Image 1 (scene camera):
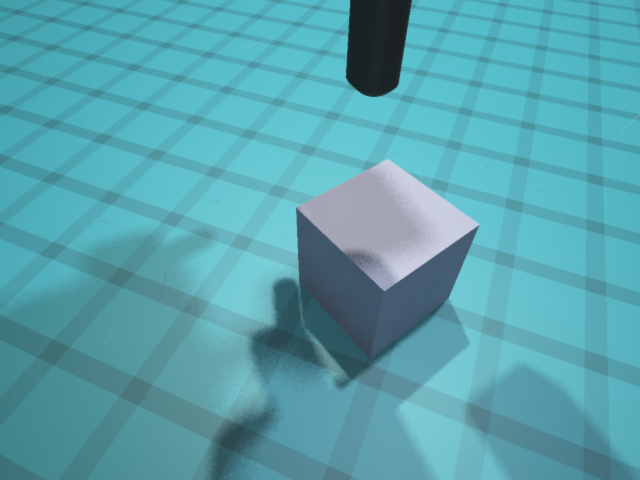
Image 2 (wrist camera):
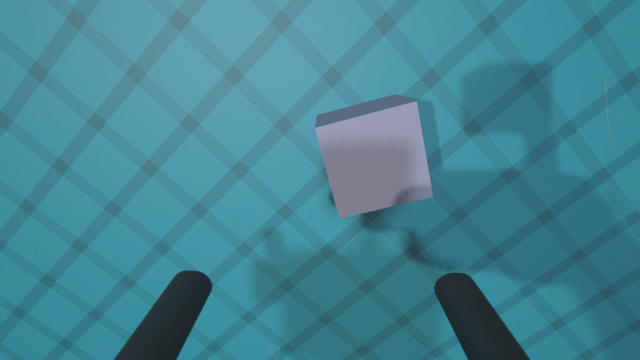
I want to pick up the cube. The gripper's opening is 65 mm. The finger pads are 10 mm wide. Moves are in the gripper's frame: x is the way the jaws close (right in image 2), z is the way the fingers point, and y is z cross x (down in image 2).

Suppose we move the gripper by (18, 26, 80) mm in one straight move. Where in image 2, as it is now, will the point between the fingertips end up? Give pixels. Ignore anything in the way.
(355, 235)

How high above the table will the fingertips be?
25 mm

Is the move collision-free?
Yes.
